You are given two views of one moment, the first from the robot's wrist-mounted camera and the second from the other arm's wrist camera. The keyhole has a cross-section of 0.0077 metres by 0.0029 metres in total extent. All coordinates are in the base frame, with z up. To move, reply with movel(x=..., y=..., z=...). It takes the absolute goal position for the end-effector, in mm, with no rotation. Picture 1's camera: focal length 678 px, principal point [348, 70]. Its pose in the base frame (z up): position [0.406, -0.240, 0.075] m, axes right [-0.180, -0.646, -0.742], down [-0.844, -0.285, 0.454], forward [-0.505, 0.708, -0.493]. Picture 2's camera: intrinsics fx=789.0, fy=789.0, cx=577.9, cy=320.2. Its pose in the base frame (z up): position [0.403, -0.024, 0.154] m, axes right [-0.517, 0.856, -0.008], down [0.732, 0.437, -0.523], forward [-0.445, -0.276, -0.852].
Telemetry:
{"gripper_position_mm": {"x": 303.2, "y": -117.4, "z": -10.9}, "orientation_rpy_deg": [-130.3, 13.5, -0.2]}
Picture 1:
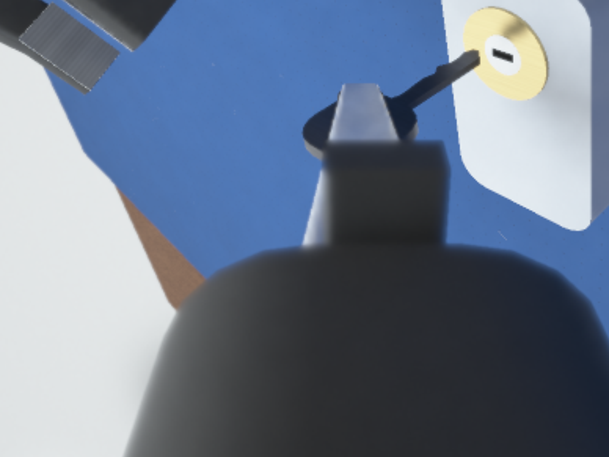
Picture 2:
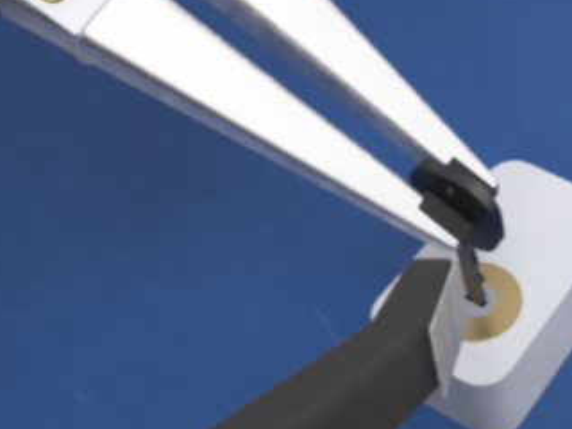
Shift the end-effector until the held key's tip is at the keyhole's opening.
movel(x=300.6, y=-121.6, z=-17.3)
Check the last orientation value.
[-130.3, 13.5, -0.2]
